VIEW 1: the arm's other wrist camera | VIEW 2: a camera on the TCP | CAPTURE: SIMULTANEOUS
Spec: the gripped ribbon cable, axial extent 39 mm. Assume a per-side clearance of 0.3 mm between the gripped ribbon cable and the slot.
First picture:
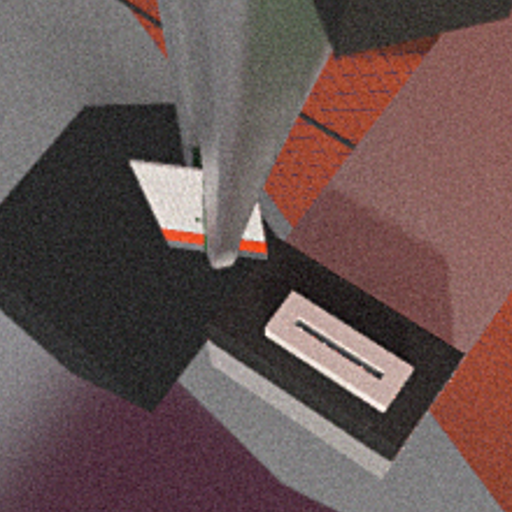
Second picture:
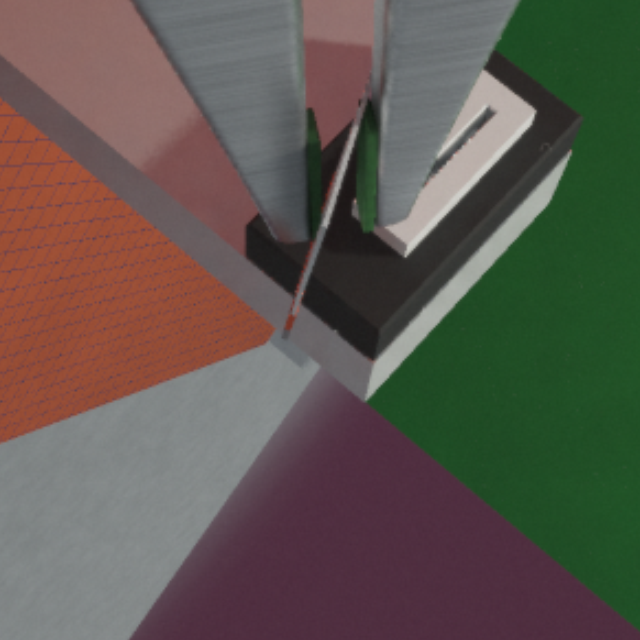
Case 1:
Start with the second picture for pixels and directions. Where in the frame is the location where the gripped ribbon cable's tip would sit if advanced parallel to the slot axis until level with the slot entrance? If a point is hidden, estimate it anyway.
(303,294)
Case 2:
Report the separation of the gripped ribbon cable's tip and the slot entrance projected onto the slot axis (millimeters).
8 mm
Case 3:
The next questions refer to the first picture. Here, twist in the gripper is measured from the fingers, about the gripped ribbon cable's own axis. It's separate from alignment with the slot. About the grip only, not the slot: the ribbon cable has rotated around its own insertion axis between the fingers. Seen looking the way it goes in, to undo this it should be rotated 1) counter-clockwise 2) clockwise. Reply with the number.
1
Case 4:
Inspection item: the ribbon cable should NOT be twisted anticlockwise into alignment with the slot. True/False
True
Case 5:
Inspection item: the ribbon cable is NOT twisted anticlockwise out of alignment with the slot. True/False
False
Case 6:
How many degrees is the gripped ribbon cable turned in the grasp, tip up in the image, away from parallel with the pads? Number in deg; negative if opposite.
7
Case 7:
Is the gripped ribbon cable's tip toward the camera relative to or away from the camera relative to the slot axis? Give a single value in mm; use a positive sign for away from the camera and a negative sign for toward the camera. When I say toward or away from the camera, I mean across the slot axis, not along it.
18
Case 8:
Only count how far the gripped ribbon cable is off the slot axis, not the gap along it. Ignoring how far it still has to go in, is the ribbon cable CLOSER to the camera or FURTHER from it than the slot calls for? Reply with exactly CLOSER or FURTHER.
FURTHER
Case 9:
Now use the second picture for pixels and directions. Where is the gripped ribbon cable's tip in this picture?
(305,270)
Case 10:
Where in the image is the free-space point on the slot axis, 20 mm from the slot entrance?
(466,79)
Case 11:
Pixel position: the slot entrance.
(446,155)
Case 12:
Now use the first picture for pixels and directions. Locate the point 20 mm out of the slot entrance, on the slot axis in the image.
(346,312)
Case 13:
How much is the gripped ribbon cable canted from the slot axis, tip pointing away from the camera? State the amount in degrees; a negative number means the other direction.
6
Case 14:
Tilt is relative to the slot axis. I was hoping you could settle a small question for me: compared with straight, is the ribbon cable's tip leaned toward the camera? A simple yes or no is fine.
No
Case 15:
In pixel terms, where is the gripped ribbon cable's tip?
(218,251)
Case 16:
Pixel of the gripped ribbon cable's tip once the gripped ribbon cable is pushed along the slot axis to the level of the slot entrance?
(220,267)
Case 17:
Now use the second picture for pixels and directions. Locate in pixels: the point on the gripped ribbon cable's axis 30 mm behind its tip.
(338,177)
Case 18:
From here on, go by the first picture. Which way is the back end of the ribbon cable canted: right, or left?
It's canted left.
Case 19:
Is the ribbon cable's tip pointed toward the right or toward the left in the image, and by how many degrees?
Toward the right, 3°
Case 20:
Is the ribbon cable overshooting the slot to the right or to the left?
left
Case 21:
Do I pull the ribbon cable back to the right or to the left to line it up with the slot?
right
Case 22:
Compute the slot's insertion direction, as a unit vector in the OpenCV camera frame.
[0.06, 0.29, 0.96]
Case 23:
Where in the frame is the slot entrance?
(338,347)
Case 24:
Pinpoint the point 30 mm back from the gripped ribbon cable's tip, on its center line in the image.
(198,191)
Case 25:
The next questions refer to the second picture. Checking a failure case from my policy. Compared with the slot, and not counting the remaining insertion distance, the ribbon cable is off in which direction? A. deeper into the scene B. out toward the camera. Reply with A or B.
B
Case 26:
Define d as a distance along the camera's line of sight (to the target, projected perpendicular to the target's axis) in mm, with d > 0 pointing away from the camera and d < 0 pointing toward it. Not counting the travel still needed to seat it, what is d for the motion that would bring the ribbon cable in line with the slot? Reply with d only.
26
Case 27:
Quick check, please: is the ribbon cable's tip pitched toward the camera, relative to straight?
No
